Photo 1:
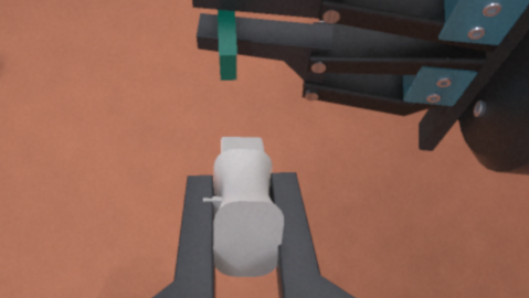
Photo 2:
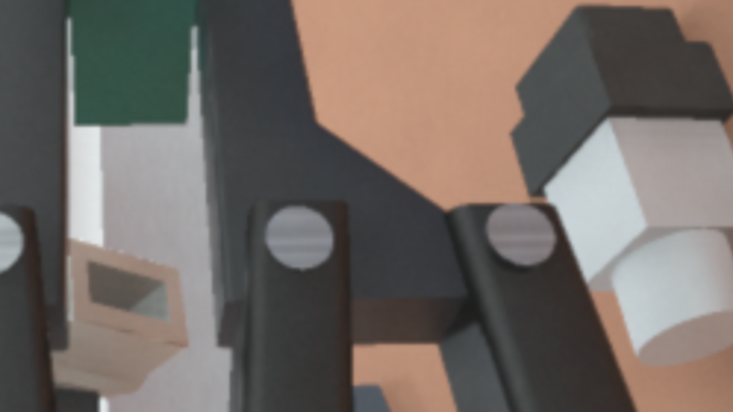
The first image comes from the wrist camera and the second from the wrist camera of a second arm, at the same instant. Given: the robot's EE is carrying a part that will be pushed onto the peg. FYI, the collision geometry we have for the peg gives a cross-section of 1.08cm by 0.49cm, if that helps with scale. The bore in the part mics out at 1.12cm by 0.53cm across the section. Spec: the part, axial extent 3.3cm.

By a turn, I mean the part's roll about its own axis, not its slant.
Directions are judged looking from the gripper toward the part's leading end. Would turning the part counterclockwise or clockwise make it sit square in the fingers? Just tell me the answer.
counterclockwise
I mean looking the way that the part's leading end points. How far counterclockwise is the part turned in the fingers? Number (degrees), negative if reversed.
-4
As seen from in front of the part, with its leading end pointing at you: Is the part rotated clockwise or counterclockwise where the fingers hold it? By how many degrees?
counterclockwise, 4°
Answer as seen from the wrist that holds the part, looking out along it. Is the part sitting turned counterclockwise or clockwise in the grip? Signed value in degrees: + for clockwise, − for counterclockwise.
+4
